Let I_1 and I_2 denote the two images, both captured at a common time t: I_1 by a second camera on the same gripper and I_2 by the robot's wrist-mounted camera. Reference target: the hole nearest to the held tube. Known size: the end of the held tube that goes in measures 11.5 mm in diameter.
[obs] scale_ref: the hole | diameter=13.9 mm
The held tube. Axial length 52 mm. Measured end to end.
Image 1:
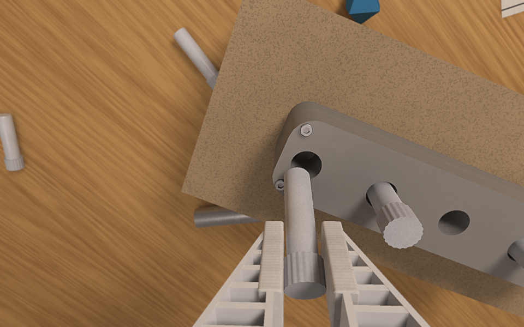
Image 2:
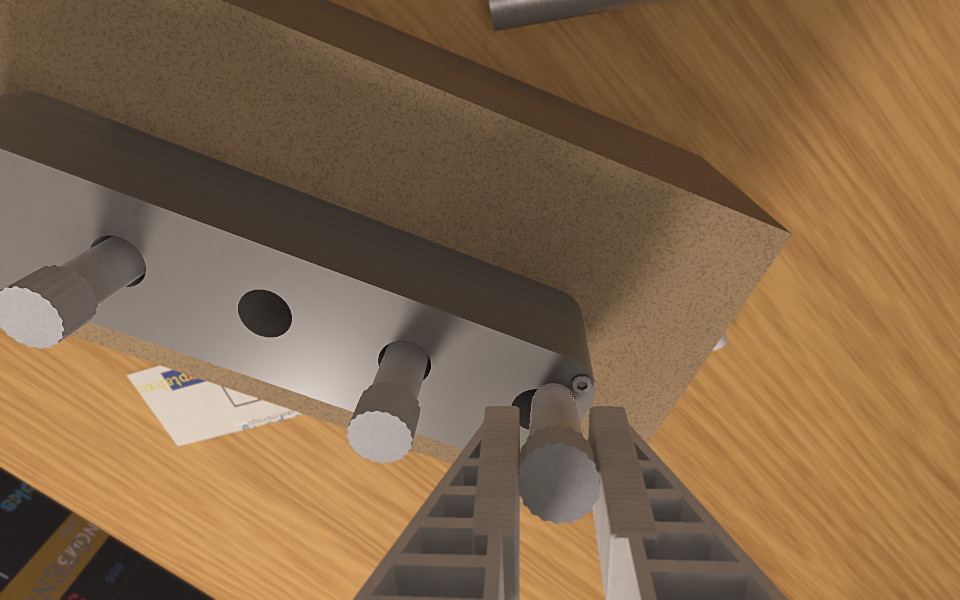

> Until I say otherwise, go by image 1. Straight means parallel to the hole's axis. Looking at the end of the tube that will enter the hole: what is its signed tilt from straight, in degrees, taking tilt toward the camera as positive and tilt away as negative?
22°
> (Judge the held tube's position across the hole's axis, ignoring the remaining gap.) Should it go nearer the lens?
Yes
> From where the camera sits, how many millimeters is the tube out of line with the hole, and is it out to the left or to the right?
4.7 mm, to the left
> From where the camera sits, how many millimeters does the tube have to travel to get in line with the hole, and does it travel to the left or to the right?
4.7 mm, to the right
